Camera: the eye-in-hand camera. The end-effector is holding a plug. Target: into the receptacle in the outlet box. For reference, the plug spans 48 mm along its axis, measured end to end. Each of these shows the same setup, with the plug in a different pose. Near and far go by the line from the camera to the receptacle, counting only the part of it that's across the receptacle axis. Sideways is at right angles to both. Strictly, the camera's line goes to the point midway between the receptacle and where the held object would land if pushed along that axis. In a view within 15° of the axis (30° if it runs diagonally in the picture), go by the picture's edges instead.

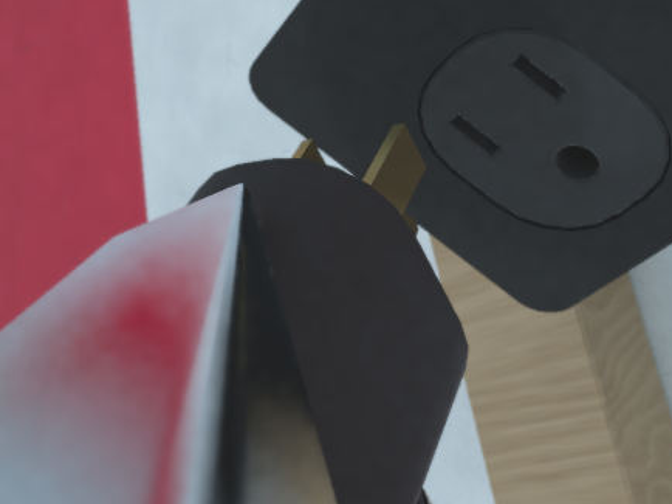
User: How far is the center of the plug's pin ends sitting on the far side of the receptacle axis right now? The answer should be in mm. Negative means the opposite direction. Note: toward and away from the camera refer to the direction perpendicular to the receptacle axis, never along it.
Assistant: +7.5
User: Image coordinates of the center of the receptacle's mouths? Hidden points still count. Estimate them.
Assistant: [538, 135]
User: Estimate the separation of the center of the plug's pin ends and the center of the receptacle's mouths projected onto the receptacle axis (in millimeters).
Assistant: 11.5

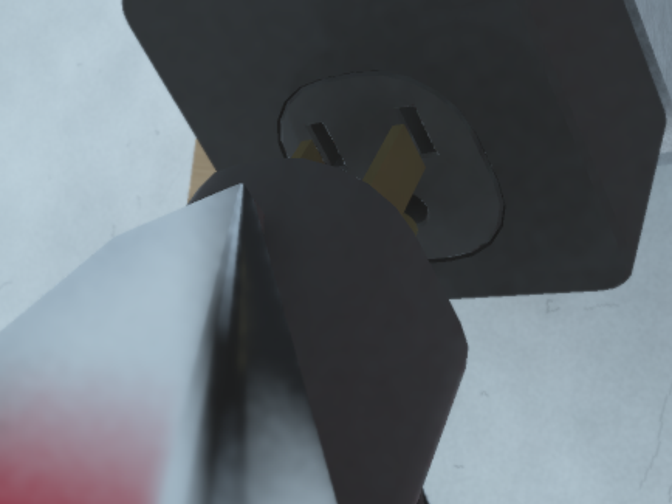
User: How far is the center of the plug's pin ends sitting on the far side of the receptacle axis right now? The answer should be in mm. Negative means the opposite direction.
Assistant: 0.0
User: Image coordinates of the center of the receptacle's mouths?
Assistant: [387, 173]
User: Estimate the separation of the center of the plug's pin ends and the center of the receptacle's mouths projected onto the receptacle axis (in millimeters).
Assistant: 2.4

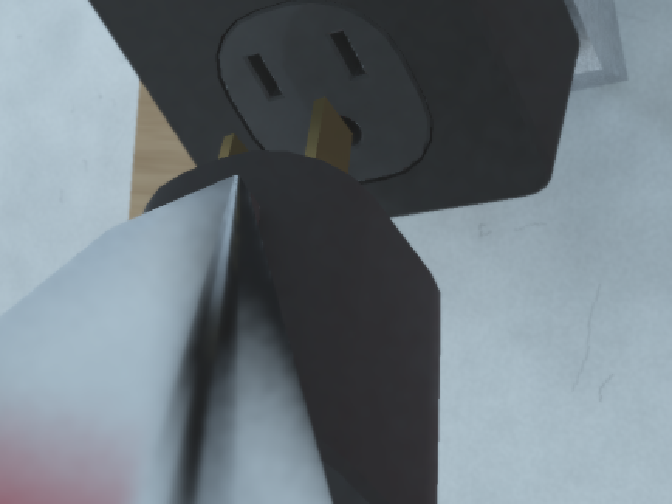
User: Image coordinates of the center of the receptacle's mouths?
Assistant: [322, 98]
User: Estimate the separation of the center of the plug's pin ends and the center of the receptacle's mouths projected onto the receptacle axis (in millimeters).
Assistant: 11.6

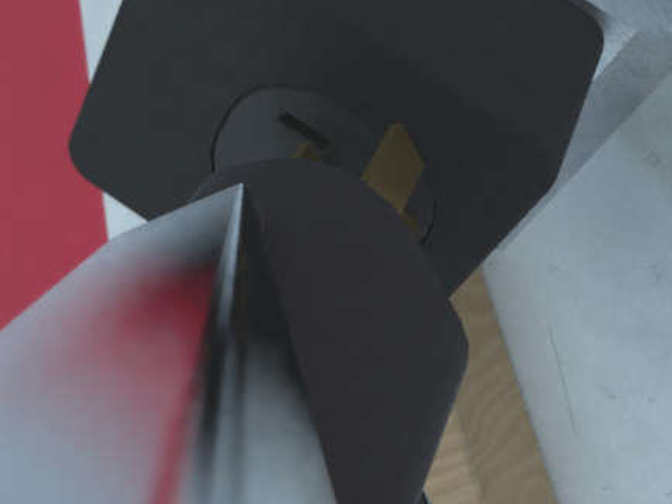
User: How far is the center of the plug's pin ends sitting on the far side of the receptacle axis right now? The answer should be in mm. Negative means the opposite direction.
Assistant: -6.2
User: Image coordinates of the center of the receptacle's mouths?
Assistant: [317, 186]
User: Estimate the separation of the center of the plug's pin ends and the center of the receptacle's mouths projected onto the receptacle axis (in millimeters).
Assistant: 0.5

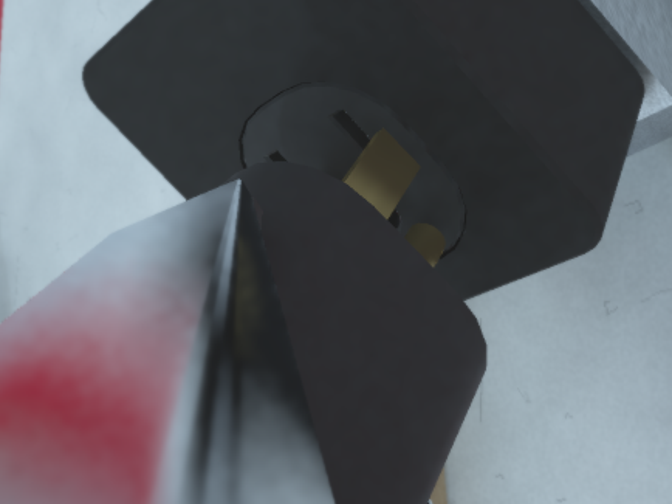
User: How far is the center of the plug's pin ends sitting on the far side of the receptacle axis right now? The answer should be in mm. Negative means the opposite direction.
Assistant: -2.8
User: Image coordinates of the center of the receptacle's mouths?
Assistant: [348, 184]
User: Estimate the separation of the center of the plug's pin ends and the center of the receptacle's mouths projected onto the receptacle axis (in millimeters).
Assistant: 1.2

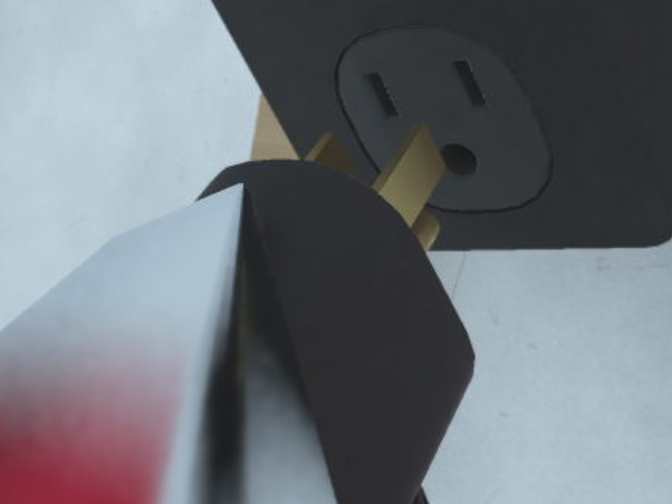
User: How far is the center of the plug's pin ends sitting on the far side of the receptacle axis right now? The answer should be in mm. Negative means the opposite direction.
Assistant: 0.0
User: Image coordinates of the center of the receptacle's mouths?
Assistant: [439, 124]
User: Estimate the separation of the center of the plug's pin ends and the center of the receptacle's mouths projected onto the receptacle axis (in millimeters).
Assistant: 11.4

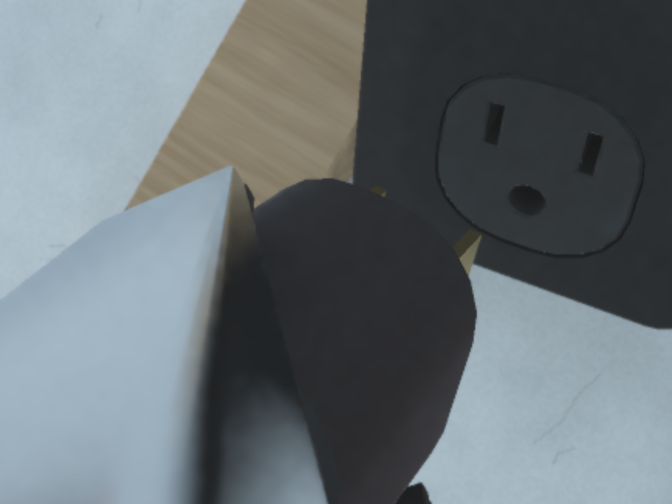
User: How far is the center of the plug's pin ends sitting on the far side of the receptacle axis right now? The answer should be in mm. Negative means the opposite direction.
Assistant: +5.3
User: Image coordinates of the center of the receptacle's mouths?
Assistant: [533, 170]
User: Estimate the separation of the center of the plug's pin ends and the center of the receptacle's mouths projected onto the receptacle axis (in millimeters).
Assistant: 19.6

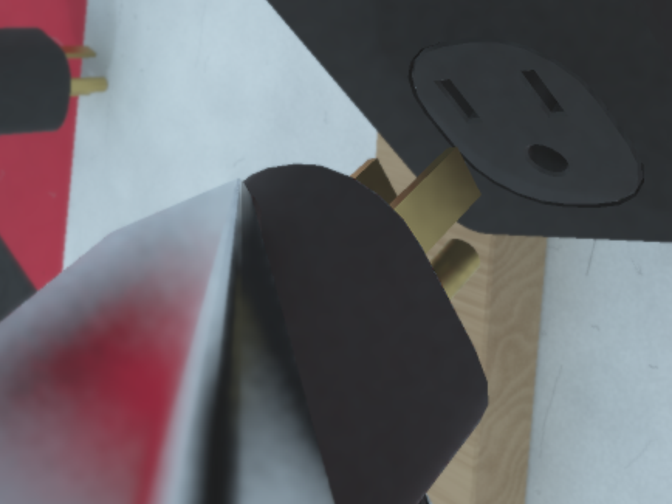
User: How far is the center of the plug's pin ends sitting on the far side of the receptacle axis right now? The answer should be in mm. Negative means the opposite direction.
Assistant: +4.0
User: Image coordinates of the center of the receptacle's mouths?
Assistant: [521, 127]
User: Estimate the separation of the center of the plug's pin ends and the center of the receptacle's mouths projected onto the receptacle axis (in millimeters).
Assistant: 12.8
